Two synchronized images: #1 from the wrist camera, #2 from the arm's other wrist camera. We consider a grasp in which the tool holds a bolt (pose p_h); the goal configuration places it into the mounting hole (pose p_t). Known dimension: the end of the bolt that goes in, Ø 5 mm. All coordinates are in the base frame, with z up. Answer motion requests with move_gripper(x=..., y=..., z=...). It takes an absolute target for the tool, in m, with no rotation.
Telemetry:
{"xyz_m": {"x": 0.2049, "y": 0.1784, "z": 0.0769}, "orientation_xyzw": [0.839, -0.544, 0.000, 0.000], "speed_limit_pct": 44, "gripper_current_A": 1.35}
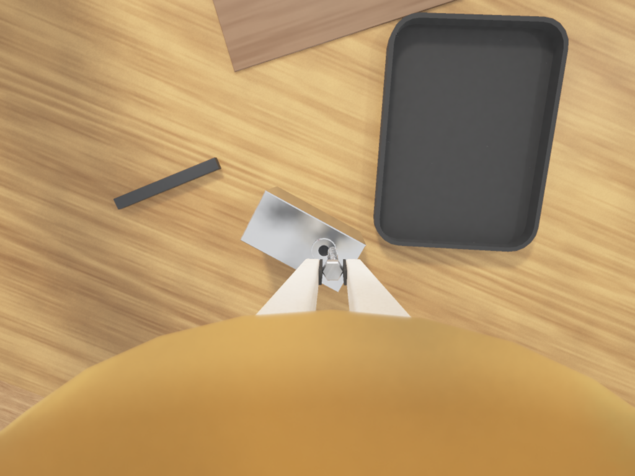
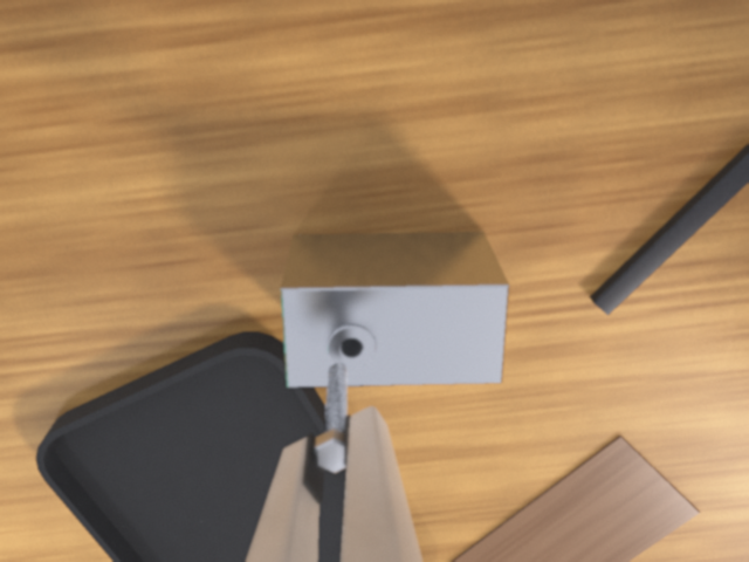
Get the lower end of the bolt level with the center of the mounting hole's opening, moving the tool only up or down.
move_gripper(x=0.2049, y=0.1784, z=0.0714)
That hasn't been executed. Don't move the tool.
move_gripper(x=0.2049, y=0.1784, z=0.0769)
